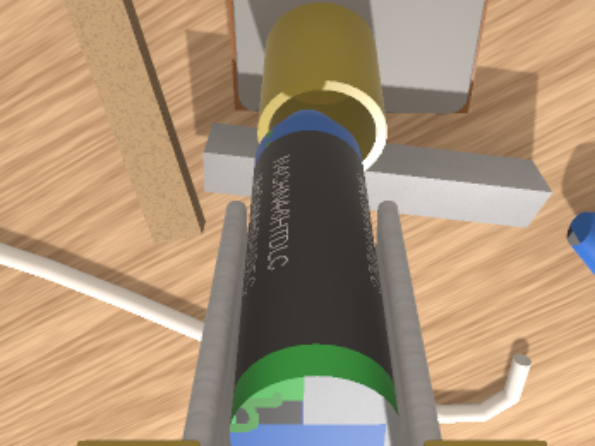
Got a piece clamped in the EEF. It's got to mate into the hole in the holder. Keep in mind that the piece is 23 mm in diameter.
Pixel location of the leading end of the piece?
(307, 131)
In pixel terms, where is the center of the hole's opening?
(322, 134)
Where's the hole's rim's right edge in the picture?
(376, 134)
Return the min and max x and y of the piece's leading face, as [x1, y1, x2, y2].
[282, 109, 332, 153]
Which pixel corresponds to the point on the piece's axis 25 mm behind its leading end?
(309, 193)
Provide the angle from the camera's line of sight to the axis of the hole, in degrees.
37.7
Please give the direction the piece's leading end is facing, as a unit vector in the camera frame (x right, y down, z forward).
[-0.02, -0.51, 0.86]
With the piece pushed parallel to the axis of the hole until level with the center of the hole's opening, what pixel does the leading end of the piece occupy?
(307, 109)
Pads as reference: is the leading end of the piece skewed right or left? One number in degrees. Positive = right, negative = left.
-1.0
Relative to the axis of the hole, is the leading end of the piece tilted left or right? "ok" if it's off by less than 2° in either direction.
ok
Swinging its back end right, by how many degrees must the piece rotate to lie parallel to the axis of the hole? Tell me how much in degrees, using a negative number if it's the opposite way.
-1.1
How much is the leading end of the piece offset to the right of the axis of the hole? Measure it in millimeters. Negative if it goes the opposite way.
-3.4
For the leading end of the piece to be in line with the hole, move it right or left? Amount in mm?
3.4 mm right
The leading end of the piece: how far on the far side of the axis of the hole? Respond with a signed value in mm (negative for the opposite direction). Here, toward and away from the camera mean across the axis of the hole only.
-7.7
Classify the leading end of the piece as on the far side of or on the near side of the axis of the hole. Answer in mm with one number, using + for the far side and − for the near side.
-7.7
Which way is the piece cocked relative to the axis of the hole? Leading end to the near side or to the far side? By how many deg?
7.8° to the far side
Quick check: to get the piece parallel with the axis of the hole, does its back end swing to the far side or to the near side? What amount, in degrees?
7.8° to the far side
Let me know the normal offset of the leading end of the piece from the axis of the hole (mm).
8.4
